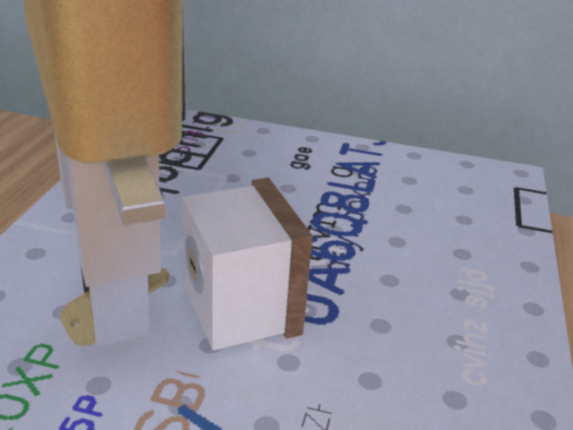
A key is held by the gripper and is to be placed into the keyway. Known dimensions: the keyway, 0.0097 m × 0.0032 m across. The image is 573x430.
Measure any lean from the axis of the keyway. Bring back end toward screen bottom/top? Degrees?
Toward screen top, 20°
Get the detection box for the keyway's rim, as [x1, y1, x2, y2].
[189, 255, 196, 274]
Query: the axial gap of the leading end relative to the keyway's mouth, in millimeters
11.2
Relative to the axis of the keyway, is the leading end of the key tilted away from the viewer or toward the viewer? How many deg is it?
3 degrees toward
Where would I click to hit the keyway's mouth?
(192, 264)
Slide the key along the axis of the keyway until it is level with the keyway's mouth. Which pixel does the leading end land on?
(192, 266)
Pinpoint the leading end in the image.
(167, 271)
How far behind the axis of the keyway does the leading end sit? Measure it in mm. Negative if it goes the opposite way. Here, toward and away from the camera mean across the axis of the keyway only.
0.2
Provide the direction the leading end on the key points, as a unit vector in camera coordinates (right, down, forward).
[0.82, -0.49, 0.29]
